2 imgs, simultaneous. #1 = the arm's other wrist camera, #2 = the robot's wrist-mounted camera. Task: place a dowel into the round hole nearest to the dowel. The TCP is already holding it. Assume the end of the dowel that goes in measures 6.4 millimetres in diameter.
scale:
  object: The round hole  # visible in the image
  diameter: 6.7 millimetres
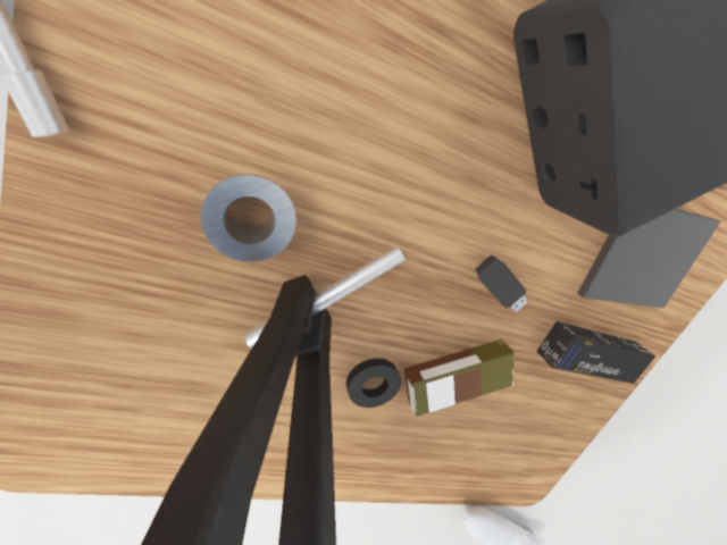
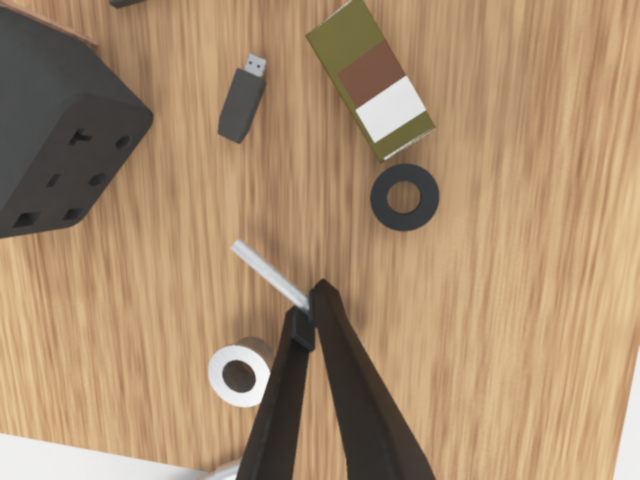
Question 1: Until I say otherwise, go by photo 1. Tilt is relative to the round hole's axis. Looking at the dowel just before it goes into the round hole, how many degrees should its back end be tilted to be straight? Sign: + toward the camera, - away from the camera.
+3°

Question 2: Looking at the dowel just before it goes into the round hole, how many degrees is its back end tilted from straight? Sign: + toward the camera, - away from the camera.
-3°

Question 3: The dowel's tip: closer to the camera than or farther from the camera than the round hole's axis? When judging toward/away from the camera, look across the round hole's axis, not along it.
farther

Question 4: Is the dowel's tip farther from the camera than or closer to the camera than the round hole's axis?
farther
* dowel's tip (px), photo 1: (400, 253)
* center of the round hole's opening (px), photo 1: (548, 172)
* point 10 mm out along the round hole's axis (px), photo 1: (524, 184)
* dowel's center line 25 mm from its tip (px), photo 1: (345, 286)
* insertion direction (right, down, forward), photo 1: [0.90, -0.44, 0.01]
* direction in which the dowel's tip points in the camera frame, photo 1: [0.86, -0.51, -0.03]
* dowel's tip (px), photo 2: (235, 243)
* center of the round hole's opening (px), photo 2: (123, 143)
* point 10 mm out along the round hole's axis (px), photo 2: (140, 160)
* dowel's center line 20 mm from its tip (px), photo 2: (271, 274)
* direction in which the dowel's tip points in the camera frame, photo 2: [-0.76, -0.65, 0.03]
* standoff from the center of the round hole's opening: 63.0 mm
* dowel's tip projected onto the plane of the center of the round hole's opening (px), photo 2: (131, 136)
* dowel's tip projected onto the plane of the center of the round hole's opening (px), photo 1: (546, 180)
